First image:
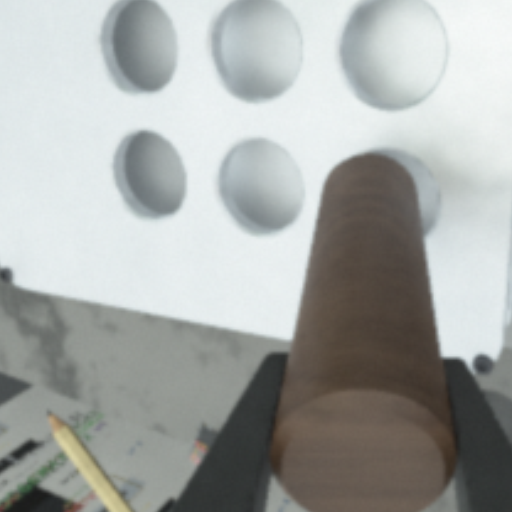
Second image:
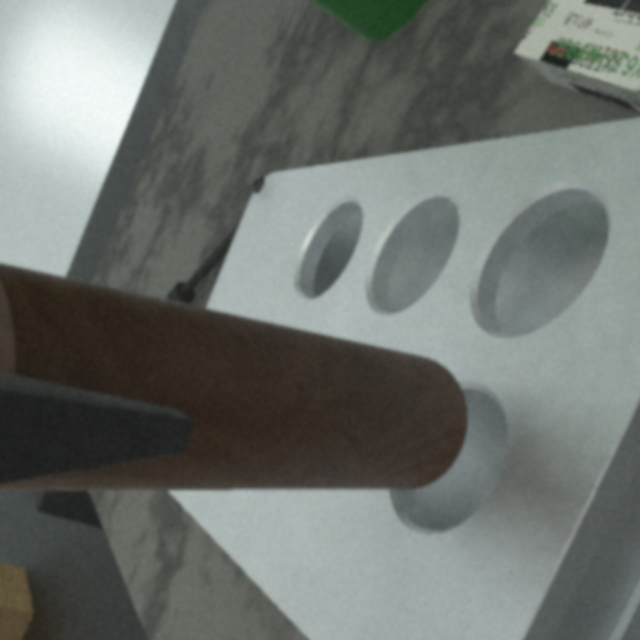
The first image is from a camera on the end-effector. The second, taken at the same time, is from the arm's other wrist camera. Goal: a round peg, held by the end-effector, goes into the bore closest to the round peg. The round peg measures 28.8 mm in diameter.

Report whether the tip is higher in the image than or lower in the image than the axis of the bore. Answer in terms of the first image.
Higher

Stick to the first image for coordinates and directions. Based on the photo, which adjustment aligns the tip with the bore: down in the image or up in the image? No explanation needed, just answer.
Down

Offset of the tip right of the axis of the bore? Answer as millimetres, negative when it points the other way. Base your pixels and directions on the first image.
-2.1

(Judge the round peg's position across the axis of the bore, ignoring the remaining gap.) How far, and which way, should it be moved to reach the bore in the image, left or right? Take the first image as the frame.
2.1 mm right

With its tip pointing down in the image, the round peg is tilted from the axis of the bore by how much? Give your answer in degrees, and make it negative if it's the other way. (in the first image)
-10
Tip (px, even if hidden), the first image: [369, 195]
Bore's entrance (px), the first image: [386, 201]
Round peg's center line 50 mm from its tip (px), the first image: [367, 287]
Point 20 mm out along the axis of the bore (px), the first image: [364, 218]
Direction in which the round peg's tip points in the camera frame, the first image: [0.02, -0.43, 0.90]
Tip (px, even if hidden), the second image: [412, 423]
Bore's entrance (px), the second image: [443, 457]
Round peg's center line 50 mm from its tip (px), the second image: [246, 405]
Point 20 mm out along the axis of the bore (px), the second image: [374, 428]
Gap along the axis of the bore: 9.9 mm
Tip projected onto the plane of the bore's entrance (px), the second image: [445, 437]
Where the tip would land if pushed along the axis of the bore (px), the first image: [380, 188]
